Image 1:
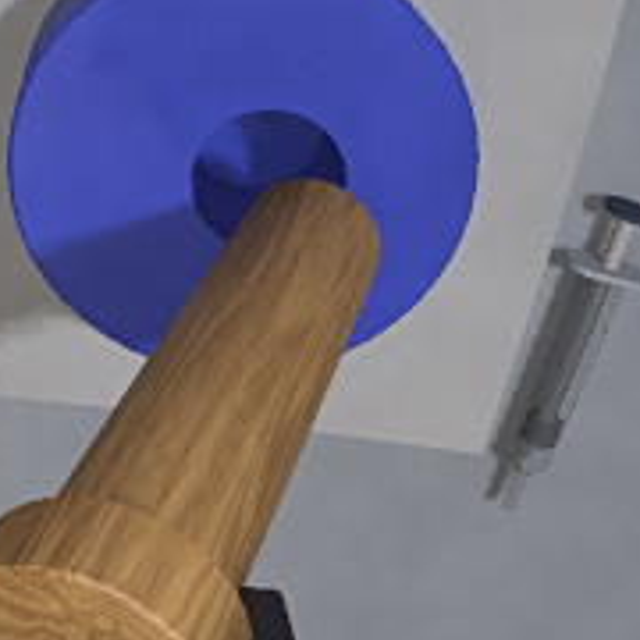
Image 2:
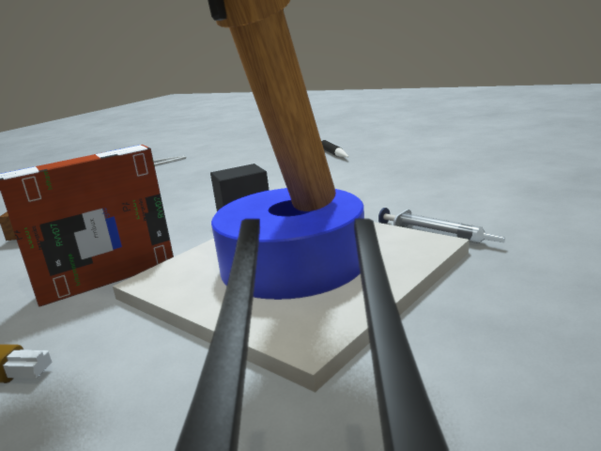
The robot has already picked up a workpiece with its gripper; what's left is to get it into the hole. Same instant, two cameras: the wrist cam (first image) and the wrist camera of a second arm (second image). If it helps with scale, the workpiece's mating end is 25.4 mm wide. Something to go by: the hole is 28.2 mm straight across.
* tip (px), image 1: (311, 243)
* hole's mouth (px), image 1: (269, 182)
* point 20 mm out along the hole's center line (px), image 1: (280, 229)
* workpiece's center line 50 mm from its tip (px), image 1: (237, 380)
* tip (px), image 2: (314, 197)
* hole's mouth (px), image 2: (292, 207)
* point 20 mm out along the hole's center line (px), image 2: (288, 173)
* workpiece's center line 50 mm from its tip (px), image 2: (288, 118)
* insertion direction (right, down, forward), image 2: [0.10, 0.93, 0.36]
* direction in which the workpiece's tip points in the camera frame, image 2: [0.27, 0.76, 0.60]
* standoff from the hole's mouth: 5 mm
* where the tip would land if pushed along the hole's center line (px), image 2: (314, 204)
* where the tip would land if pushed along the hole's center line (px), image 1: (308, 233)

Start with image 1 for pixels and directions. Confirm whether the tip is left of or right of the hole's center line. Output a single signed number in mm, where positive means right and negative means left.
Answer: 5

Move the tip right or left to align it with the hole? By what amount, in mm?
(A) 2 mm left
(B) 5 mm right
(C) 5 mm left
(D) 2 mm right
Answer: C

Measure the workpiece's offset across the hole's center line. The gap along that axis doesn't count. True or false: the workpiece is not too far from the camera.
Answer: False

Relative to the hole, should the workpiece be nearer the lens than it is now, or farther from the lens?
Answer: Nearer

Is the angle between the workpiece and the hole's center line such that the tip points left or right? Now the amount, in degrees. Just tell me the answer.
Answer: right, 19°

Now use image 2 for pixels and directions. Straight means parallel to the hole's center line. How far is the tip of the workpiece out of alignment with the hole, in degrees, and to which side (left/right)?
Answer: 11 degrees, right

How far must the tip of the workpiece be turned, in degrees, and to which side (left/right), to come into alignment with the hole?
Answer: 11 degrees, left
